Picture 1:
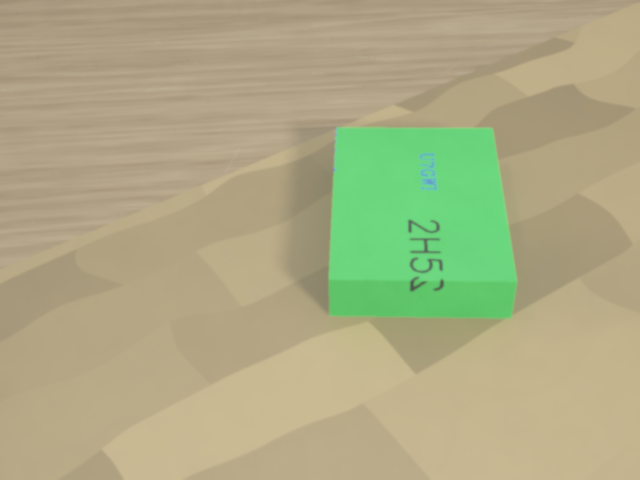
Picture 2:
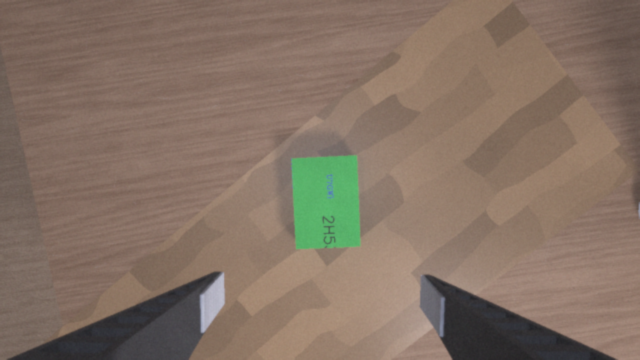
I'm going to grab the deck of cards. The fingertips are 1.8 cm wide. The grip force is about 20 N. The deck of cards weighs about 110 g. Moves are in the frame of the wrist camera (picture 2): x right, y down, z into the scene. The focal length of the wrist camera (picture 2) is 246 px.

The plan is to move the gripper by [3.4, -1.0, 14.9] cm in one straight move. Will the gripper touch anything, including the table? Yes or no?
Yes

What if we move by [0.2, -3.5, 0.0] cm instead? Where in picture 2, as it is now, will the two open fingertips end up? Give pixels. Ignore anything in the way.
[227, 222] and [423, 224]

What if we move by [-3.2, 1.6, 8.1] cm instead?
[223, 265] and [344, 266]

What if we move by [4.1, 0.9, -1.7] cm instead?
[298, 323] and [524, 327]

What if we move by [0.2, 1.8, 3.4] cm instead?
[247, 292] and [402, 294]
